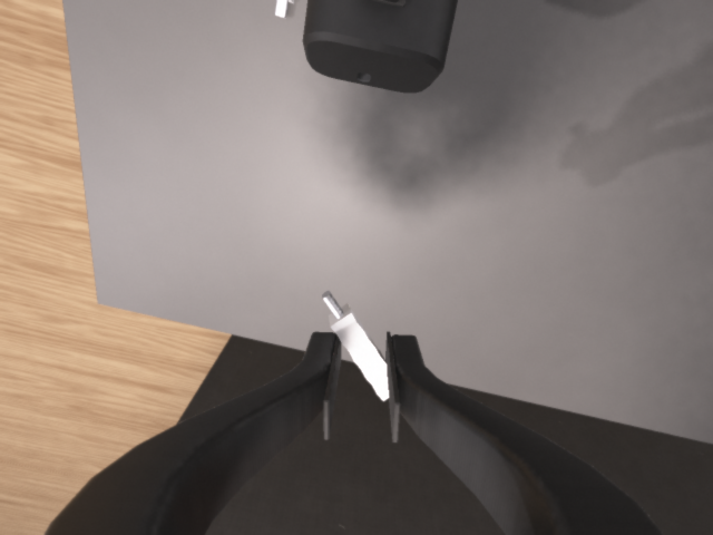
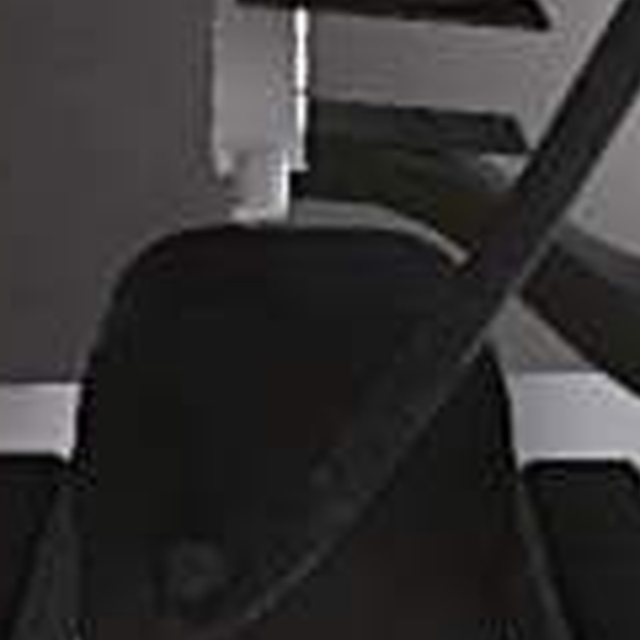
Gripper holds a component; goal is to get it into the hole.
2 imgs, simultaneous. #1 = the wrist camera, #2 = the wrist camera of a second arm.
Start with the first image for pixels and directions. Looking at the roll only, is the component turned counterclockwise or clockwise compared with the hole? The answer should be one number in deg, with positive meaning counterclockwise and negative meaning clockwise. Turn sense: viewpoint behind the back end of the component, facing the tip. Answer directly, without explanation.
-4
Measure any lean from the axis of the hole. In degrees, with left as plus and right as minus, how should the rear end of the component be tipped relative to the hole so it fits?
+42°
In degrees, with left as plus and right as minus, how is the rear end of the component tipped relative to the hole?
-42°
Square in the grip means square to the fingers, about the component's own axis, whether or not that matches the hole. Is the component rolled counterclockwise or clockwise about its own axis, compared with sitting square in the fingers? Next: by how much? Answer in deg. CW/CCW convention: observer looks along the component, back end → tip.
11° clockwise
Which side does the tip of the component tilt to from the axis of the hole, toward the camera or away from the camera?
toward
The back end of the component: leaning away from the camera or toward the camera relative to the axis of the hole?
away
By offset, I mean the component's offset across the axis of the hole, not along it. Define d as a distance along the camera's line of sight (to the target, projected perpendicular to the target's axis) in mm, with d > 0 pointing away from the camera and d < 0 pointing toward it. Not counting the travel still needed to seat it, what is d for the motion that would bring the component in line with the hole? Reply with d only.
2.1
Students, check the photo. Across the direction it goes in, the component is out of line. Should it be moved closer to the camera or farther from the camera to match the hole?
Farther
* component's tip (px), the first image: (325, 294)
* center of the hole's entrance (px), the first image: (363, 77)
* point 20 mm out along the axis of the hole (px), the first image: (350, 157)
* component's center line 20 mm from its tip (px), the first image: (362, 347)
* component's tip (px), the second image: (258, 213)
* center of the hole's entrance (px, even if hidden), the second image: (207, 456)
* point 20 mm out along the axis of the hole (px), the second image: (221, 347)
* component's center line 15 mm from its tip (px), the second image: (259, 96)
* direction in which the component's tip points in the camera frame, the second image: [0.00, 0.83, -0.56]
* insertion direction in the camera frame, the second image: [-0.02, 0.24, -0.97]
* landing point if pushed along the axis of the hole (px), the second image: (237, 467)
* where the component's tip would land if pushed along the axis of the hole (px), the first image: (361, 74)
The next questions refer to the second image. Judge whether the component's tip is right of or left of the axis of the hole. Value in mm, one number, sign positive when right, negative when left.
2.2
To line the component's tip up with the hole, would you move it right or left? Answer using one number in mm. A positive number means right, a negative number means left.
-2.2
